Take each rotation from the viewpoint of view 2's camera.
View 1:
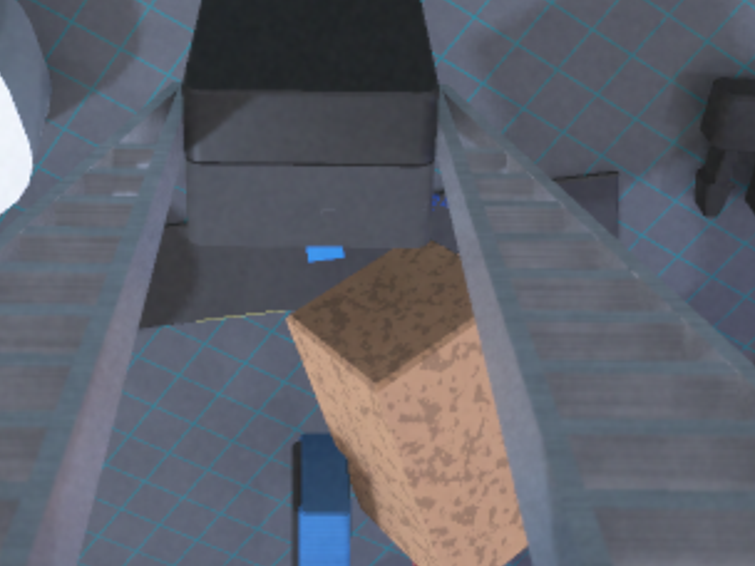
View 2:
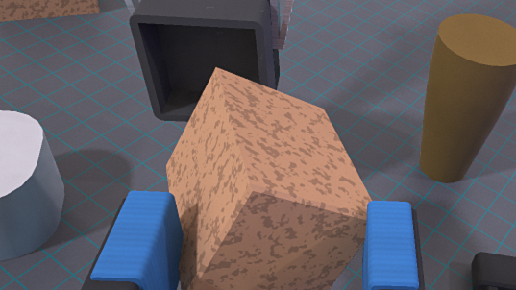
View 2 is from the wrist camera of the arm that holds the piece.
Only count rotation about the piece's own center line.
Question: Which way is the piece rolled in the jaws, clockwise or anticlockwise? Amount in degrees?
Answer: clockwise, 30°
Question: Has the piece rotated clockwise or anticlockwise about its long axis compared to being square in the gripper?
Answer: clockwise
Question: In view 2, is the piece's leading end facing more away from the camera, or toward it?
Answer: away
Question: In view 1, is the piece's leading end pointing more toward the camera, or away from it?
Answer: toward
